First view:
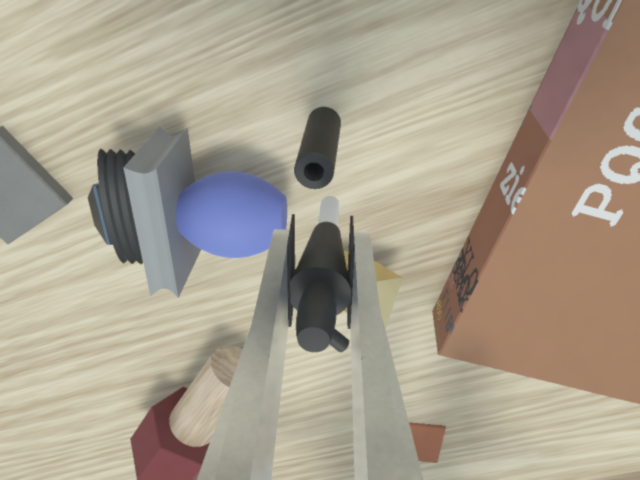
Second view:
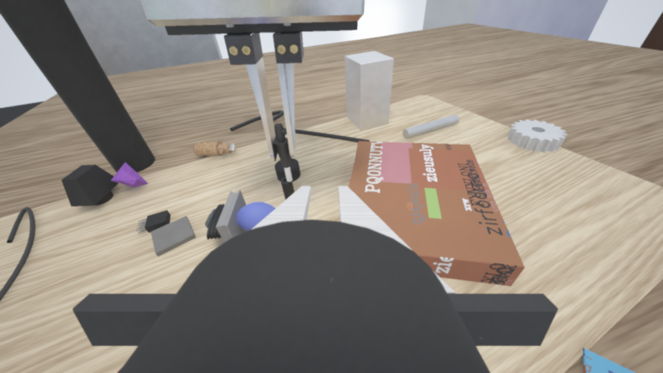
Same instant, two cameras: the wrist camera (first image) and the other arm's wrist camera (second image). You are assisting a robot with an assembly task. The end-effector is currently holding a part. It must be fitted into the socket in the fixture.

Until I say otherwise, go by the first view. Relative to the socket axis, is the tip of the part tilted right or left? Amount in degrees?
left, 0.4 degrees
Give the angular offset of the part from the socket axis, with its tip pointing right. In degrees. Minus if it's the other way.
-0.4
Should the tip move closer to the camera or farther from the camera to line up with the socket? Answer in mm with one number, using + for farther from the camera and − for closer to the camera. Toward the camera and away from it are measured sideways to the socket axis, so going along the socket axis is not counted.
-6.4
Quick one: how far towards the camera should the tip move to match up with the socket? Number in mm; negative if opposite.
6.4
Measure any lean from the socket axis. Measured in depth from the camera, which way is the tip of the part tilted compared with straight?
Away from the camera
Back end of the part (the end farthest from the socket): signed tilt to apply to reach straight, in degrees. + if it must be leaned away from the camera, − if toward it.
1.9°
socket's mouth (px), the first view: (313, 171)
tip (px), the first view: (330, 204)
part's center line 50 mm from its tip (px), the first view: (316, 319)
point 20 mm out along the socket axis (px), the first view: (306, 207)
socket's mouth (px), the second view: (286, 179)
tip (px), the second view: (289, 180)
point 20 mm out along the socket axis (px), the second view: (282, 163)
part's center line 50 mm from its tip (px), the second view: (279, 131)
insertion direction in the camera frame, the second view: [0.07, 0.77, 0.64]
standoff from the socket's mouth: 4.8 mm
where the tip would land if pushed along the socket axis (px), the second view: (290, 184)
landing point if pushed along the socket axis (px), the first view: (331, 195)
